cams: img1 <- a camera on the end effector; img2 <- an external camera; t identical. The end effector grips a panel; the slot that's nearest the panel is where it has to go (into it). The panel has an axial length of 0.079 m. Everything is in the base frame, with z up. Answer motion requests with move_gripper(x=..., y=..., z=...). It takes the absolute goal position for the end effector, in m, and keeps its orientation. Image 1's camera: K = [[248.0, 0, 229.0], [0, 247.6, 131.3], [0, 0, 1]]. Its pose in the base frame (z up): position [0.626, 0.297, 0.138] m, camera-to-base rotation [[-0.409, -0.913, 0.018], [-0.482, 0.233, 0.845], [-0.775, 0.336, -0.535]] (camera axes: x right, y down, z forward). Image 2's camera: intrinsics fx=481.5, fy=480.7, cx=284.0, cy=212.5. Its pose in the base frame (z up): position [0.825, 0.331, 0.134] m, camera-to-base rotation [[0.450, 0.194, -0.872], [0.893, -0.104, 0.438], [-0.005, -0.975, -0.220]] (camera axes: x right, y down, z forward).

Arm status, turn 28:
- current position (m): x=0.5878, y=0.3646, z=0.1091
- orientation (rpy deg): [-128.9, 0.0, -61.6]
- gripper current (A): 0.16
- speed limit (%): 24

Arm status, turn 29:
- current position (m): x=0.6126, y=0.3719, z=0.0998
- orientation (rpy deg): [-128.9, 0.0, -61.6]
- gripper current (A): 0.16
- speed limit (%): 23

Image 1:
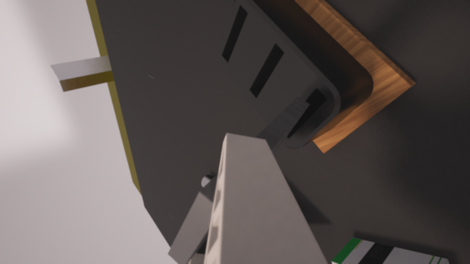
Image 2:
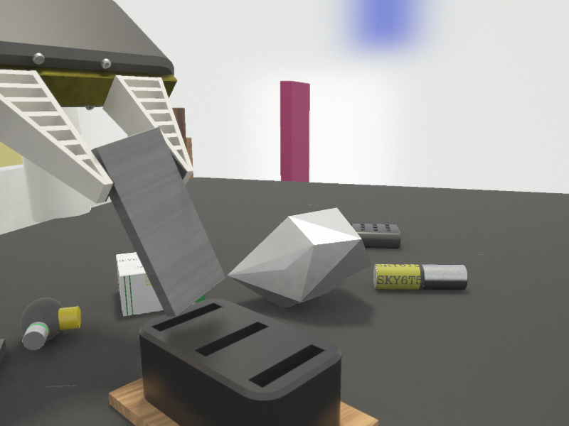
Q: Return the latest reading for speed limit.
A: 23%
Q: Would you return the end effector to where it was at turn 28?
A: move_gripper(x=0.5878, y=0.3646, z=0.1091)
